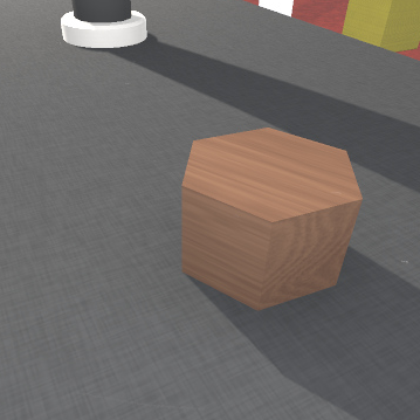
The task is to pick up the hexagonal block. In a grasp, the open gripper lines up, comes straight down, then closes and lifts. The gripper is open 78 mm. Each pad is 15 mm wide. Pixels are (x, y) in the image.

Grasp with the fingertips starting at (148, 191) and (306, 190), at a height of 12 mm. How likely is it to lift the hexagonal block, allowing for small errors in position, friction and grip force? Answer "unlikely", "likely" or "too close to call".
unlikely
